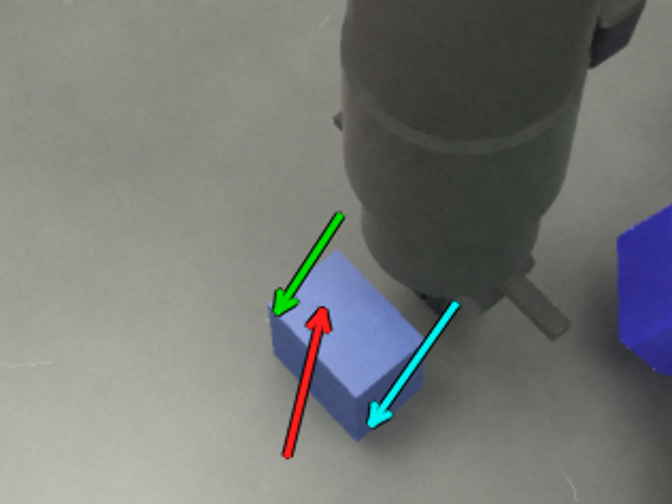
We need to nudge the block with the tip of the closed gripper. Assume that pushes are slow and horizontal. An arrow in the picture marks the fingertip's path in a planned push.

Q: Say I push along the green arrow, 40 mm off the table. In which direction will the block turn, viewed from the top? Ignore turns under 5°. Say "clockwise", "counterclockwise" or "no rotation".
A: counterclockwise
